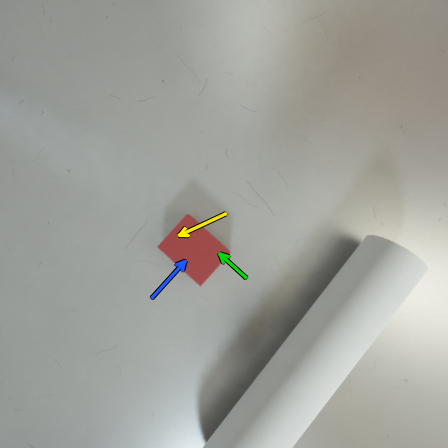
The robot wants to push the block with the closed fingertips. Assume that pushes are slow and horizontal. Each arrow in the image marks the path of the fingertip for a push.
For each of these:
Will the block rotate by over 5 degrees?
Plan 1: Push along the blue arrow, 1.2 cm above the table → No.
